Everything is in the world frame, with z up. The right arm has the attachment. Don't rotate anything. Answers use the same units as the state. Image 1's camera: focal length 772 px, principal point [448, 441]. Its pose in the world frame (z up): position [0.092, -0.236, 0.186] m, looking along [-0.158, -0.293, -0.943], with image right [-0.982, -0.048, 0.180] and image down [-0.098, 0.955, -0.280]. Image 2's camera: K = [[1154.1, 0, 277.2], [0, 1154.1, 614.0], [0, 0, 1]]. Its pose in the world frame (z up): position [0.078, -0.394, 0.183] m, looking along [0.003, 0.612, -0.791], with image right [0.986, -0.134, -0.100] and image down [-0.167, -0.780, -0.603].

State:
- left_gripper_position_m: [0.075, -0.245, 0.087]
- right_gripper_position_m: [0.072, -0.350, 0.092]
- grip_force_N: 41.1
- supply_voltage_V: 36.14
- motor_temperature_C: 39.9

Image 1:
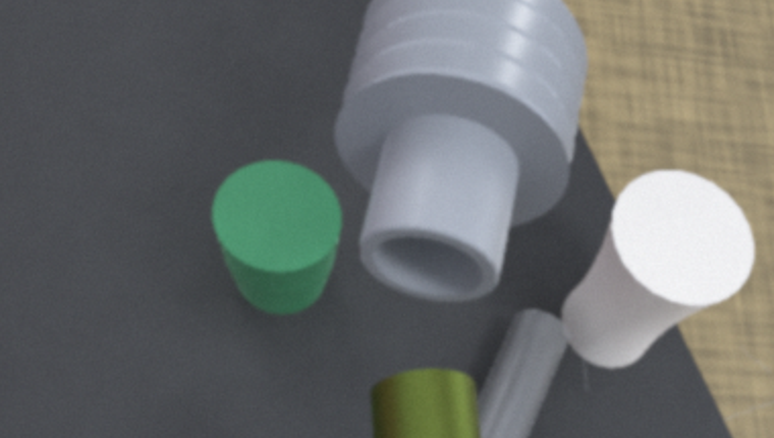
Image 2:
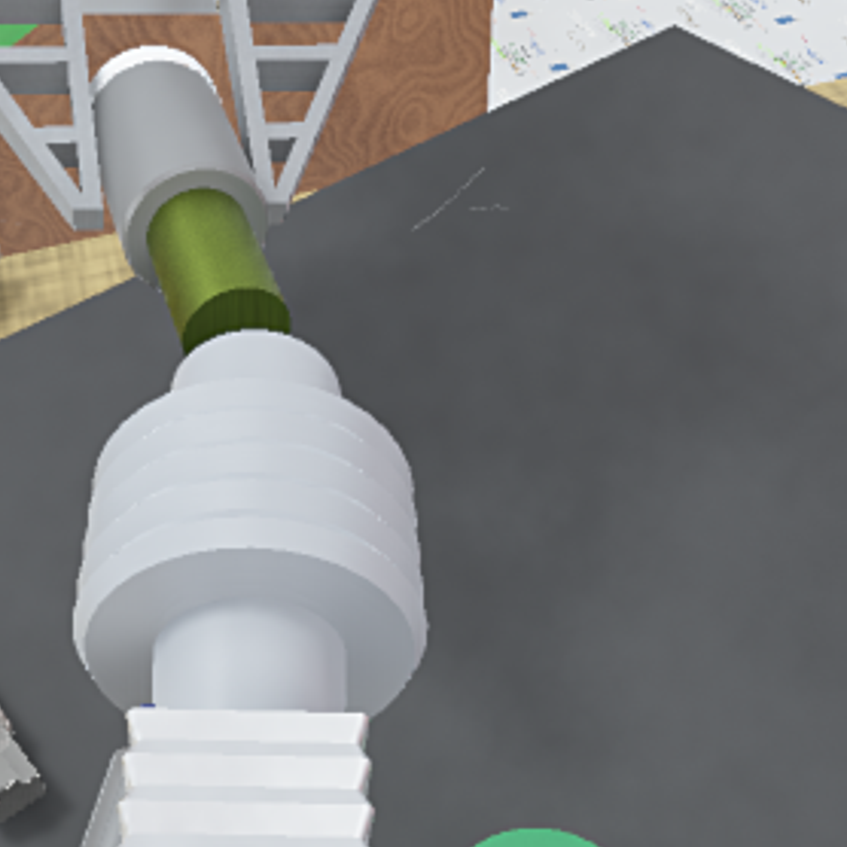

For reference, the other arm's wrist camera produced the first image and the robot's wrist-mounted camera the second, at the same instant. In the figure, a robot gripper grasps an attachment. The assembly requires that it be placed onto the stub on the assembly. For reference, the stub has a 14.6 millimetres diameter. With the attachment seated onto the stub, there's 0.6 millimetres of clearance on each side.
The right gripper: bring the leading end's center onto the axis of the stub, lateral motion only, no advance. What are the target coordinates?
[0.073, -0.350, 0.087]
